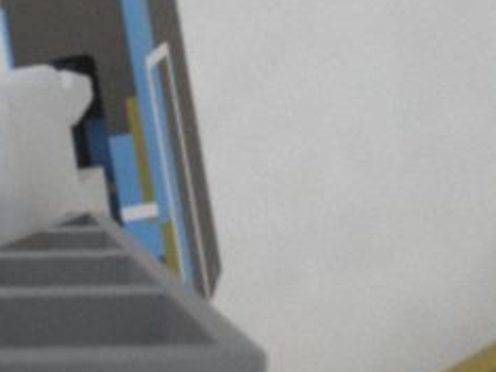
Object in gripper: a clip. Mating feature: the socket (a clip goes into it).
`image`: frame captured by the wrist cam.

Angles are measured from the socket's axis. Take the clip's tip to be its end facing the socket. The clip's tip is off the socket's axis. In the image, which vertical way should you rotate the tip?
Up

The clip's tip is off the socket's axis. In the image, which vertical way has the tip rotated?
Down

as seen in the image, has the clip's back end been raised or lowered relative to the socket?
it's been raised.
